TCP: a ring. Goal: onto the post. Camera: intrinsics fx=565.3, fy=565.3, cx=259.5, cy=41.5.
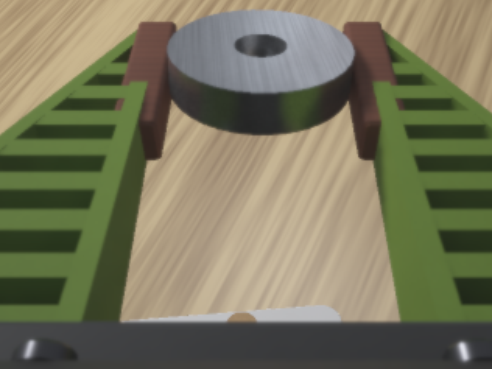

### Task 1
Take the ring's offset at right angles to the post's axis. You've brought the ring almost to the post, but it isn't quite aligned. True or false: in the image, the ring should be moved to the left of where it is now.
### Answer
True
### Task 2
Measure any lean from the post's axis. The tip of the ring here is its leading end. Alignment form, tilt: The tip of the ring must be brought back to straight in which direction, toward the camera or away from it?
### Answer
The tip must be brought back 12° away from the camera.
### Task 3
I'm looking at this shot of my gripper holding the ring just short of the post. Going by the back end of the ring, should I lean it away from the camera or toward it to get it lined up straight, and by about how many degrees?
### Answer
Toward the camera, 12°
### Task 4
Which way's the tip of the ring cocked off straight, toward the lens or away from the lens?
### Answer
Toward
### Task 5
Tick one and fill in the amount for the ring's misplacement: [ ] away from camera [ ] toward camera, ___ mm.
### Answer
Away from camera, 7 mm
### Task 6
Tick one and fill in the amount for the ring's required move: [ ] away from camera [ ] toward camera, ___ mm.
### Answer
Toward camera, 7 mm
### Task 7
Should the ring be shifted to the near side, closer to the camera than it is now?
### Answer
Yes
